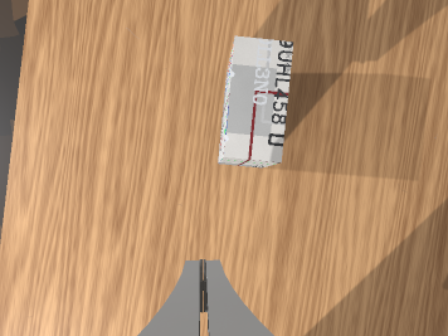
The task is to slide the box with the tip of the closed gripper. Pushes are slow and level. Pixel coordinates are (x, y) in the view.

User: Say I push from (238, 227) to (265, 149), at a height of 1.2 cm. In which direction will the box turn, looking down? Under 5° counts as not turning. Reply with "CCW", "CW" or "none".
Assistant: CCW
